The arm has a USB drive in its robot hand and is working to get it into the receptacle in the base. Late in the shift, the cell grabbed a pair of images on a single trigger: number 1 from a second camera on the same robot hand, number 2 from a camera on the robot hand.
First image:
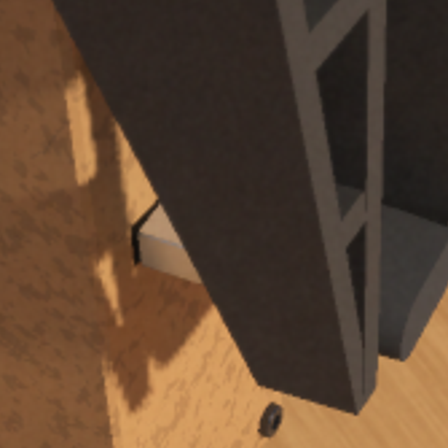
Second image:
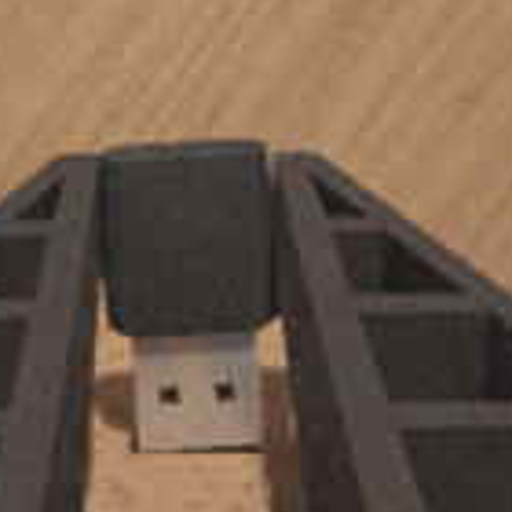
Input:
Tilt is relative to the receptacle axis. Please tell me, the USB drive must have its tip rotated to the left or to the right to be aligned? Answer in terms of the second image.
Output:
To the left.
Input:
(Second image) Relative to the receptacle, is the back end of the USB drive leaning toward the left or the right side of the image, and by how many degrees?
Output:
Toward the left side, 3.0 degrees
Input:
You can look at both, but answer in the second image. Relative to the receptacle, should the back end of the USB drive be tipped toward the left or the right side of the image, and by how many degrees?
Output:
Toward the right side, 3.0 degrees
